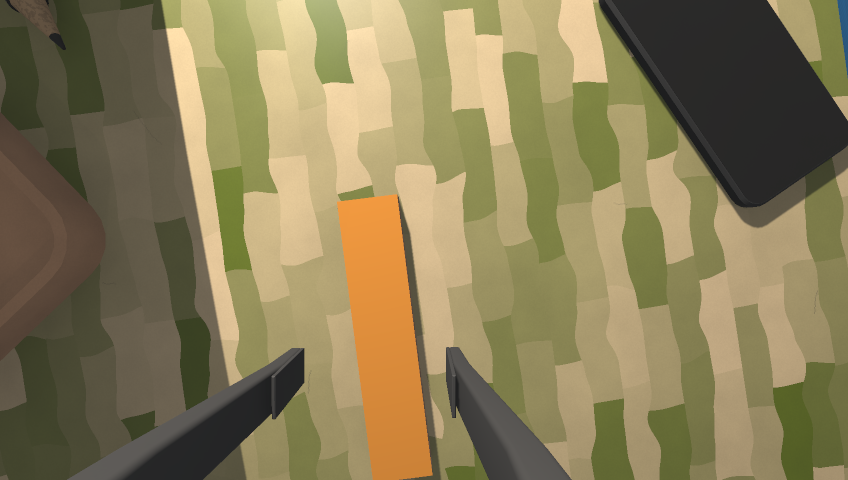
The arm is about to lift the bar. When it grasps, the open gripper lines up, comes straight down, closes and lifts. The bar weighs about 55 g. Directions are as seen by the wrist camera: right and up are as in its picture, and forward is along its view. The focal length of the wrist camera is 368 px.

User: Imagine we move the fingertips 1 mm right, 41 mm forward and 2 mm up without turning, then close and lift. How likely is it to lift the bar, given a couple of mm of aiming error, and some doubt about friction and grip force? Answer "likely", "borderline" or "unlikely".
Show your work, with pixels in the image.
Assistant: Open fingertips: [331, 335] and [443, 335]
Their height above the table: 6 mm
Way in: clear.
The fingers overlap it by 7 mm from their tips.
Width at the pads: 33 mm
Once gripped, the pads press on it about 5° from head-on.
Weight: about 55 g
Center of mass: [386, 336], 0 mm horizontally from the middle of where it's gripped
The pads can hold that.
Answer: likely

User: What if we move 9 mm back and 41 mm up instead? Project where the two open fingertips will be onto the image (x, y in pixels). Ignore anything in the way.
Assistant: [297, 272] and [447, 271]

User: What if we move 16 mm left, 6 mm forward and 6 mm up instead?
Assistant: [272, 347] and [409, 347]

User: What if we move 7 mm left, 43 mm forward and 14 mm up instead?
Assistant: [317, 312] and [428, 311]

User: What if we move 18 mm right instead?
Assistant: [345, 365] and [487, 364]
